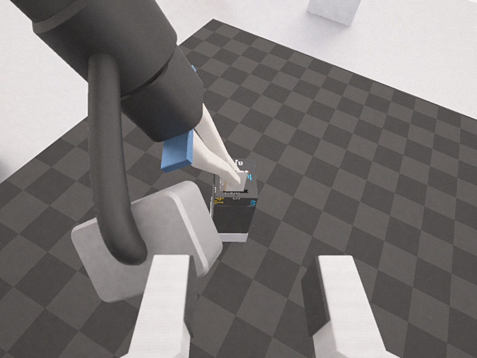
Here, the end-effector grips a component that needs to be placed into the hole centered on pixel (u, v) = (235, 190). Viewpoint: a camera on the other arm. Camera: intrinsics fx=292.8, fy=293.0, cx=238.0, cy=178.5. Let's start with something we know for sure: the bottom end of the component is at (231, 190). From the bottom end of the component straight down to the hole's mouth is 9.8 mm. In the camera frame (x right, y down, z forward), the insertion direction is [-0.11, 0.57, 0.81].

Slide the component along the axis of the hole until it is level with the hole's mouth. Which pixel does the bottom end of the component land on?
(230, 195)
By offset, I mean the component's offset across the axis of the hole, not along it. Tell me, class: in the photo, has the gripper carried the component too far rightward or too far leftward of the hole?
It has carried it too far leftward.
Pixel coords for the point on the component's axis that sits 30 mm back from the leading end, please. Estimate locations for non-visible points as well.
(234, 172)
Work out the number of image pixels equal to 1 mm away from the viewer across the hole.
0.8
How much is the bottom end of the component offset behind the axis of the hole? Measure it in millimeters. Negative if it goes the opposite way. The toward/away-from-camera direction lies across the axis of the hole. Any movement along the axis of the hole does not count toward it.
-7
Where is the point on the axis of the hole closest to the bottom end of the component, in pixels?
(236, 185)
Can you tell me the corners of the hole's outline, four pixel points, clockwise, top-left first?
(223, 188), (248, 189), (248, 192), (223, 192)
